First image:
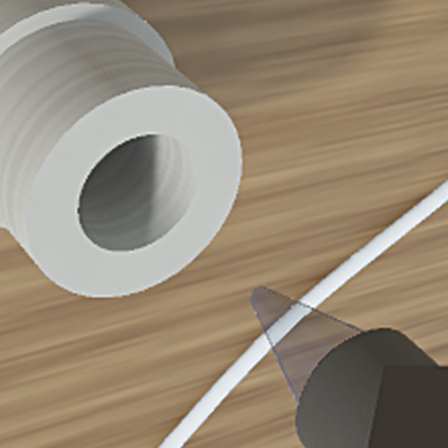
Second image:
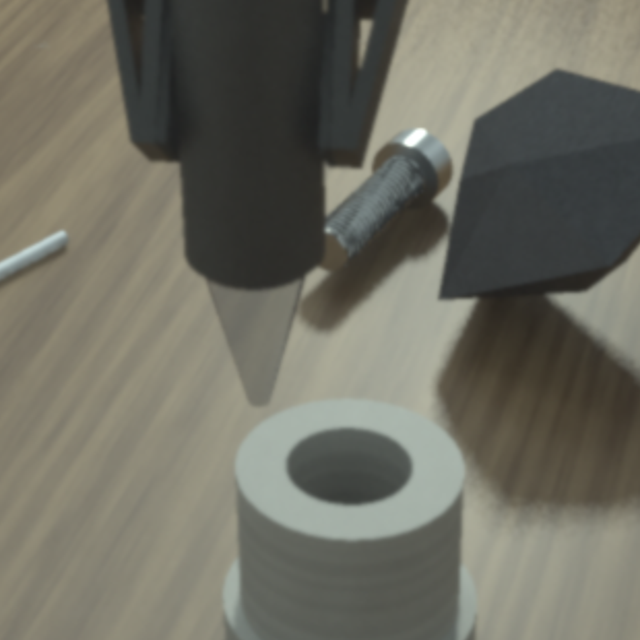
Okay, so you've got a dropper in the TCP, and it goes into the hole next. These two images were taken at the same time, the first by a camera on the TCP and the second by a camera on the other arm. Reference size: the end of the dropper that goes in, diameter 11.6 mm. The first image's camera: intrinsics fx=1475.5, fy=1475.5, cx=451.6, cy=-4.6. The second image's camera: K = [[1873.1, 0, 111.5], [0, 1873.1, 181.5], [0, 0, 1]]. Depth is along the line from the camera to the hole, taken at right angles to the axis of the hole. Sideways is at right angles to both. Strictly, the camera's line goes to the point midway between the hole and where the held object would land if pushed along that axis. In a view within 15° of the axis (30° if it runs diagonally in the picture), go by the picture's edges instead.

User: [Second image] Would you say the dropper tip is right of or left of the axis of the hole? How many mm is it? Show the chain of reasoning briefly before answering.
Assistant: Tip at (259, 400), hole at (349, 465)
Gap along the axis ≈ 13.1 mm
Pushed straight in, it lands at (261, 496)
Its miss has a component of 87.5 px left
Scale that way ≈ 8.91 px/mm
Offset = 87.5 / 8.91 = 9.8 mm
=> 9.8 mm left
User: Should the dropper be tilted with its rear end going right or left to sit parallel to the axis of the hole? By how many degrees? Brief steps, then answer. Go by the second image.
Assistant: Tip at (259, 400)
30 mm back along its center line: (251, 157)
If it were straight, that would be at (252, 157)
The difference has a component of 0.3 px left
At about 9.96 px/mm, that's 0.3 / 9.96 = 0.0 mm
Its rear end leans asin(0.0 / 30) = 0° that way
=> 0°
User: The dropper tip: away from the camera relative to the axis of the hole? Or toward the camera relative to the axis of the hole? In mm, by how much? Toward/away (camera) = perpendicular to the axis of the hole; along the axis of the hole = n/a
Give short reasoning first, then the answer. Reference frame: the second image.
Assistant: The second image: tip at (259, 400), hole at (349, 465)
The first image: tip at (258, 295), hole at (139, 193)
Let g be the gap along the axis, d the offset away from the second image's camera, and s the offset to the right in the second image
s ≈ -9.8 mm
In the second image it looks 6.7 mm out along the axis: 0.79 g + 0.61 d + 0.02 s = 6.7
In the first image it looks 1.3 mm across the axis (right is positive): -0.92 d + 0.4 s = 1.3
Solving: g = 13.1 mm, d = -5.7 mm
=> 5.7 mm toward
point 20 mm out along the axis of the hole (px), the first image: (230, 284)
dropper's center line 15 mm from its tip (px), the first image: (334, 370)
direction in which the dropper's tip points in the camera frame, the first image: [-0.61, -0.36, 0.71]
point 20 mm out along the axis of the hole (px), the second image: (348, 318)
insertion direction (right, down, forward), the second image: [0.06, 0.87, 0.48]
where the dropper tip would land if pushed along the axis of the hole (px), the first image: (200, 237)
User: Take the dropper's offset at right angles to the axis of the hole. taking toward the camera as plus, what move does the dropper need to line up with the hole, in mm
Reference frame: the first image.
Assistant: +11.3 mm
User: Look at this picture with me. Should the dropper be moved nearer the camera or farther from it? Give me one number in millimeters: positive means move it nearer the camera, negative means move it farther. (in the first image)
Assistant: +11.3 mm
